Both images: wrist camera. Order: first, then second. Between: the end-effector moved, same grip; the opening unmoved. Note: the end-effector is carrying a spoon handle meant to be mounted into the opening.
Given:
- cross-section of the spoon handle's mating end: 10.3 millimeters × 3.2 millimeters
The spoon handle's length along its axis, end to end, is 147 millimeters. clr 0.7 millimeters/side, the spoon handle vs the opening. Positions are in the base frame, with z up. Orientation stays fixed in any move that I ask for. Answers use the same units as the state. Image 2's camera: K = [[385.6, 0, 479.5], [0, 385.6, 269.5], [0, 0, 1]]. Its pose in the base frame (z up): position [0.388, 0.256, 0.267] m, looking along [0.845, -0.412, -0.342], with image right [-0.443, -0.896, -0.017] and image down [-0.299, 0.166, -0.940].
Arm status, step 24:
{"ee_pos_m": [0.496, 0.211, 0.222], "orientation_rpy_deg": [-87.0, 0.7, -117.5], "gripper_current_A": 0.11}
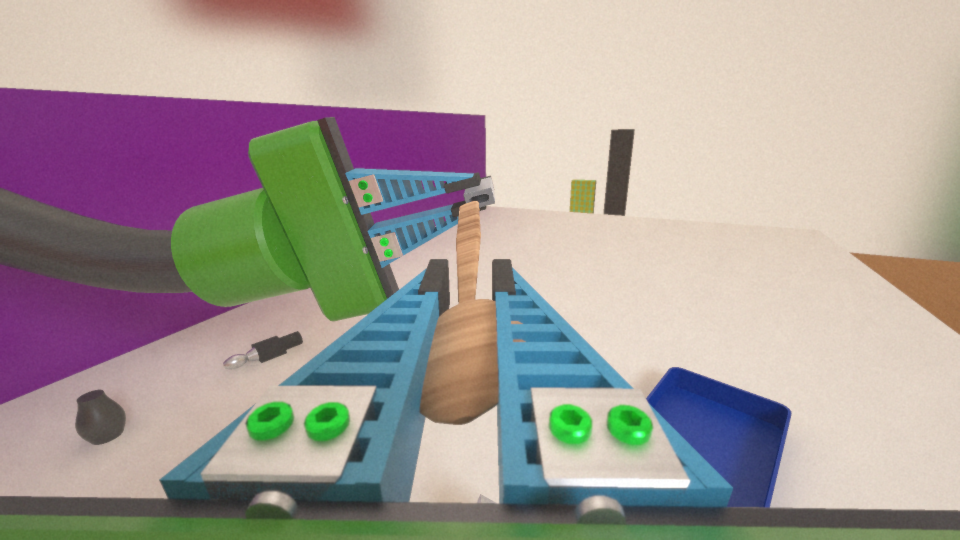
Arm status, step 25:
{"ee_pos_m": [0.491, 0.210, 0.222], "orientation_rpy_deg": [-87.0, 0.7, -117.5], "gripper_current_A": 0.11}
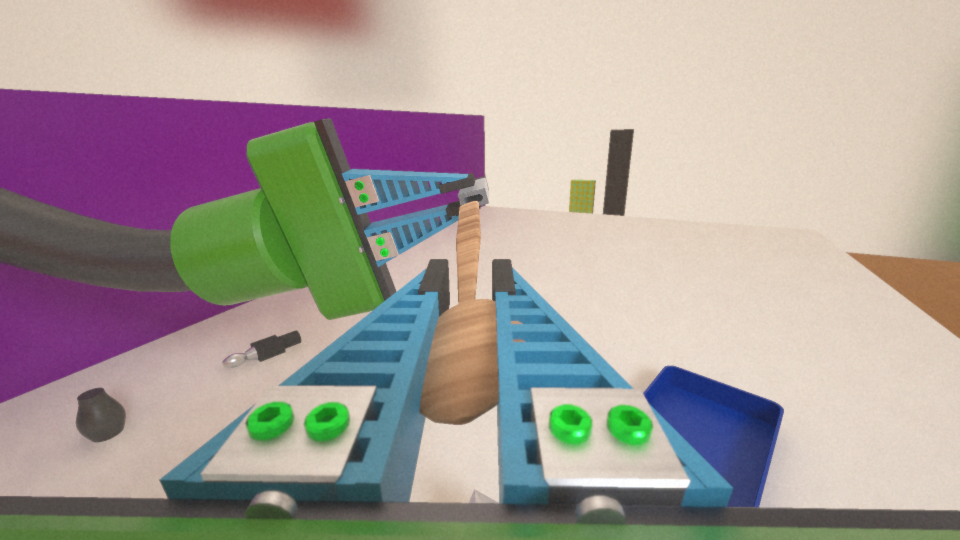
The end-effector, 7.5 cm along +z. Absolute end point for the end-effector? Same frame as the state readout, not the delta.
[0.491, 0.210, 0.297]
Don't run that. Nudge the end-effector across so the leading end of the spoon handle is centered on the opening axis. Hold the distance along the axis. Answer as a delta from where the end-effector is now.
[0.000, -0.001, -0.004]
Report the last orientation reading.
[-87.0, 0.7, -117.5]
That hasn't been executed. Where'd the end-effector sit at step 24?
[0.496, 0.211, 0.222]
